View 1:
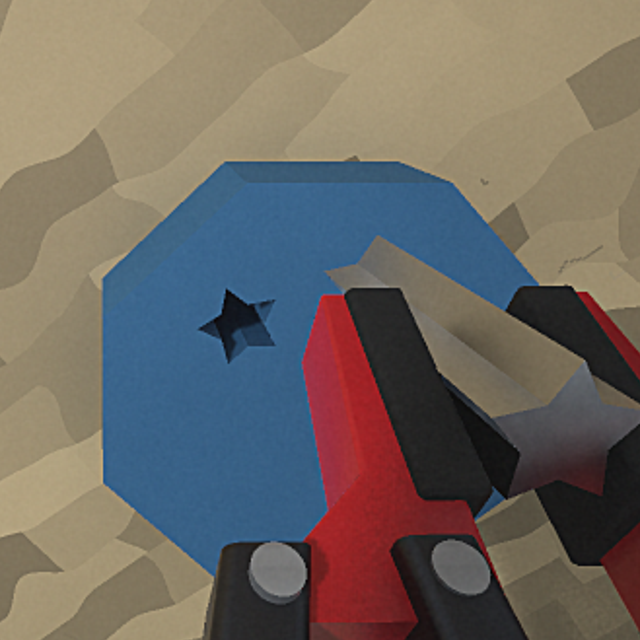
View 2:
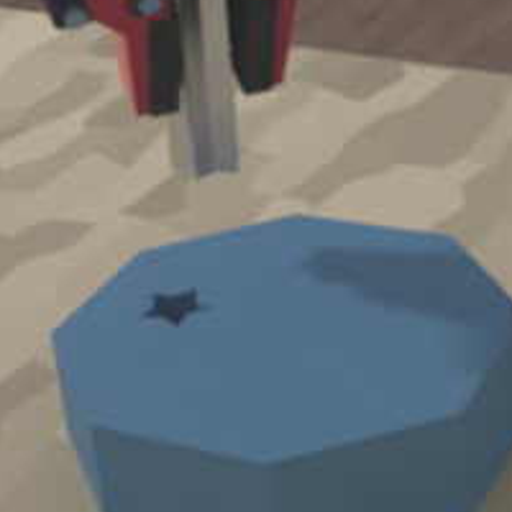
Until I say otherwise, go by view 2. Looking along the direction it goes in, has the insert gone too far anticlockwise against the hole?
No

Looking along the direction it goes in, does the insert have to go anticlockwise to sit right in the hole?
Yes

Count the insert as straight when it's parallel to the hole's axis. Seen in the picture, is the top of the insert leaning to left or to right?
right

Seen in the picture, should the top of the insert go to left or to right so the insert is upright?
left

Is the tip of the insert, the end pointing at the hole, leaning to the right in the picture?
No

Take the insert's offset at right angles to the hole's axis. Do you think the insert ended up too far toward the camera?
No

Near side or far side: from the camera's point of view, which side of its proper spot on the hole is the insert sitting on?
Far side

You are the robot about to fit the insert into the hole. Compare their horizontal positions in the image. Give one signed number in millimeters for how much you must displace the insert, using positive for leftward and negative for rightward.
+11 mm

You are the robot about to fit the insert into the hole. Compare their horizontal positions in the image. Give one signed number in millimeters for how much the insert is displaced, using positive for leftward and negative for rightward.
-11 mm

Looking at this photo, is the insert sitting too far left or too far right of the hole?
It's sitting too far right.
